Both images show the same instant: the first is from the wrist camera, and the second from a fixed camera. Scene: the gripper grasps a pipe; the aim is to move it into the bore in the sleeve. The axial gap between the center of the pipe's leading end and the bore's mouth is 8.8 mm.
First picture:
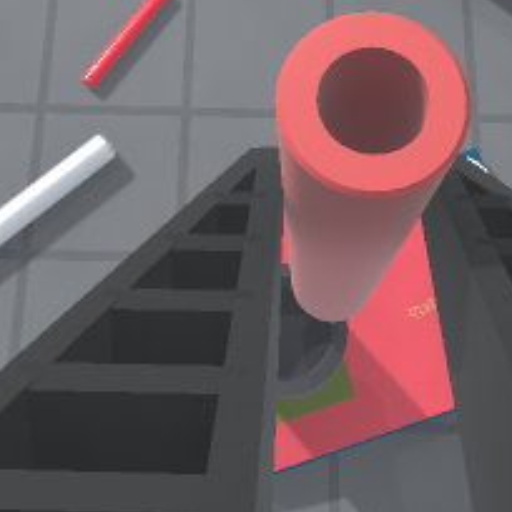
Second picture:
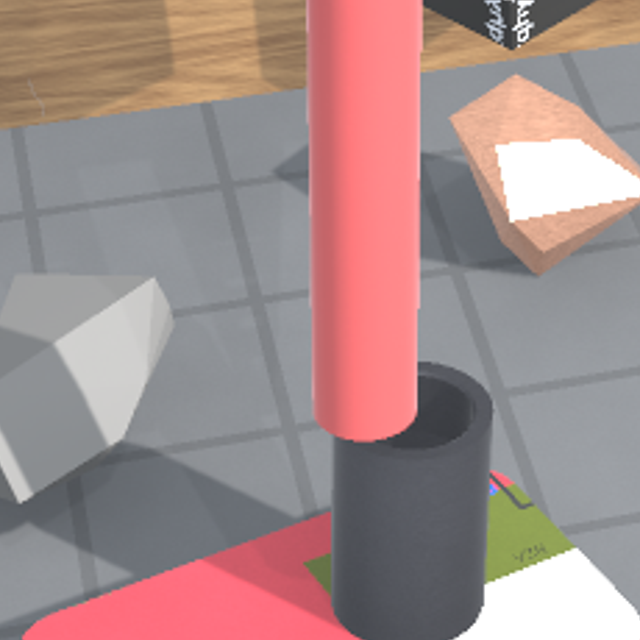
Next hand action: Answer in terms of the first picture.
Shift the pipe 10.3 mm left and 9.0 mm toward the bottom of the picture. Then guide it straight in.
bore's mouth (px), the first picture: [284, 327]
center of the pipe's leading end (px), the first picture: [332, 279]
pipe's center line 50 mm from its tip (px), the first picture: [340, 241]
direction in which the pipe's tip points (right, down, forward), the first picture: [0.04, 0.36, 0.93]
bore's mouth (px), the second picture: [413, 409]
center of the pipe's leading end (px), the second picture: [364, 408]
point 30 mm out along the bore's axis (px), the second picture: [417, 266]
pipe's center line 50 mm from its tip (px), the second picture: [364, 155]
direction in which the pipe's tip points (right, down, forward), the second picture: [-0.08, 0.83, 0.55]
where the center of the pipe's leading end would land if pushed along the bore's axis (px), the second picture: [364, 449]
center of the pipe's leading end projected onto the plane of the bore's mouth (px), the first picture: [331, 285]
